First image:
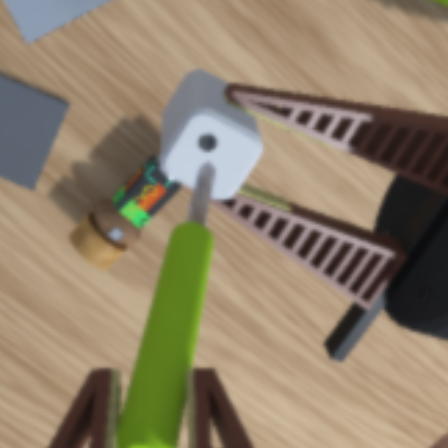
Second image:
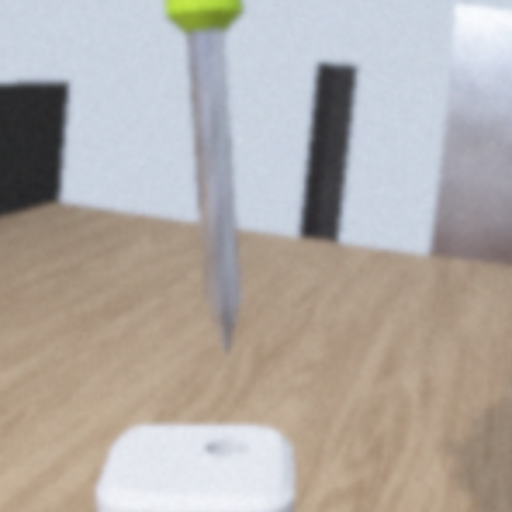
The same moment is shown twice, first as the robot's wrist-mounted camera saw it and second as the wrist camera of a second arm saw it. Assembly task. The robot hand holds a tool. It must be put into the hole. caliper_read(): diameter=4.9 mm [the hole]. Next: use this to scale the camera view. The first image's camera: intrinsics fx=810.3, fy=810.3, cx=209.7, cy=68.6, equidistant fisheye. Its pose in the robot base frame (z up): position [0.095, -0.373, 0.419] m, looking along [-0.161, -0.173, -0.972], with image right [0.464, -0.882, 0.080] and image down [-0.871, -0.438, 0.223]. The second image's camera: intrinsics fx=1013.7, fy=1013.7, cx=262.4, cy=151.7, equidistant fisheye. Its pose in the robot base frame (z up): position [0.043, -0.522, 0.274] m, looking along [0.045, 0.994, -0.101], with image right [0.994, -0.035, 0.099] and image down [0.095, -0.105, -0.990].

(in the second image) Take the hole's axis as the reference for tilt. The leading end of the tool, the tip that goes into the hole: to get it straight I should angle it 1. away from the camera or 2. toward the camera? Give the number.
1
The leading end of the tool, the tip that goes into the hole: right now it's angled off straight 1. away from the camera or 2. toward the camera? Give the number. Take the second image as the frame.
2
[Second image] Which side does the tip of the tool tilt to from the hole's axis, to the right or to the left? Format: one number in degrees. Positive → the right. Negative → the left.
3.5
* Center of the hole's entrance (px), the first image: (207, 142)
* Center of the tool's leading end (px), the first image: (209, 161)
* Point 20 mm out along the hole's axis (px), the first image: (211, 178)
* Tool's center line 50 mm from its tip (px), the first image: (183, 277)
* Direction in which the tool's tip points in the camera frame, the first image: [0.09, -0.31, 0.95]
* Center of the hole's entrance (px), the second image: (225, 447)
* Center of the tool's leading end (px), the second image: (226, 352)
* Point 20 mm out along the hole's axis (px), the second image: (224, 277)
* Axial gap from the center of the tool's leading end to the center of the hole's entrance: 11 mm
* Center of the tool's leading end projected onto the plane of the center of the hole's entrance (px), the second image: (227, 447)
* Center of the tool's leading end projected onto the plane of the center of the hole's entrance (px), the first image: (207, 141)
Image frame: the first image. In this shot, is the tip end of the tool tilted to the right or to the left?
It's tilted to the right.
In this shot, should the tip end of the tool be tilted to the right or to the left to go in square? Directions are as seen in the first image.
It should be tilted to the left.
